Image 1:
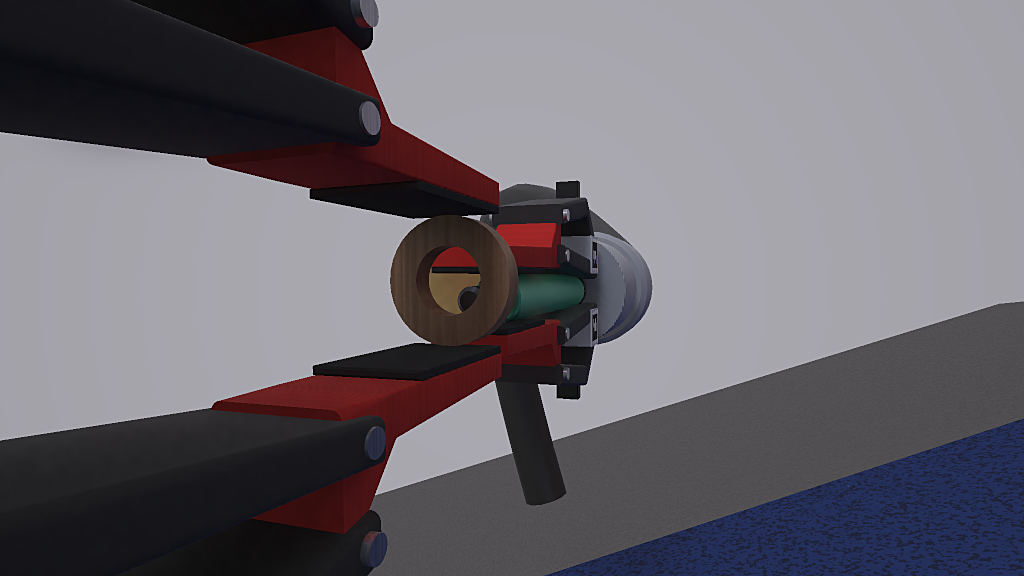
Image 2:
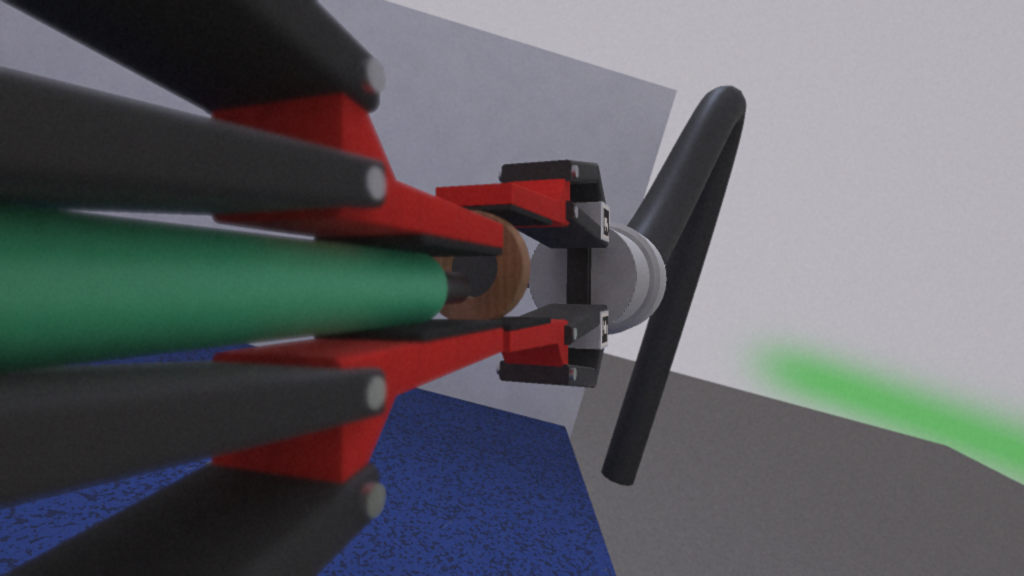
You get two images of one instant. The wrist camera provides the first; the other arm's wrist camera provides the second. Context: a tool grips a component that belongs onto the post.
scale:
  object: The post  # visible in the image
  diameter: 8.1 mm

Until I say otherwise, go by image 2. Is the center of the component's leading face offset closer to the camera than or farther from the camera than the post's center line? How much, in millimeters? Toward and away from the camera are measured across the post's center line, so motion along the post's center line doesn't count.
farther, 2.2 mm
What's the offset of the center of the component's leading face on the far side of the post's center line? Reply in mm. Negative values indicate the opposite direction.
2.2
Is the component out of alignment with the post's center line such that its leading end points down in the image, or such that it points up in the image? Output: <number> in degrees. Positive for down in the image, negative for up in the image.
0.0
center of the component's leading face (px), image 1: (459, 280)
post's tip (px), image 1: (469, 301)
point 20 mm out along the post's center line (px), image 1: (436, 304)
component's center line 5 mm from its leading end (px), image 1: (450, 280)
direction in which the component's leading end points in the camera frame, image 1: [0.32, -0.02, 0.95]
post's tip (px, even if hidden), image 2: (458, 287)
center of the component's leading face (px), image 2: (468, 267)
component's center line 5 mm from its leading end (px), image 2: (476, 267)
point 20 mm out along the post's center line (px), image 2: (487, 287)
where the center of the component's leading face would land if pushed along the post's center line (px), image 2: (451, 265)
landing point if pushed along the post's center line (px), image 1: (475, 280)
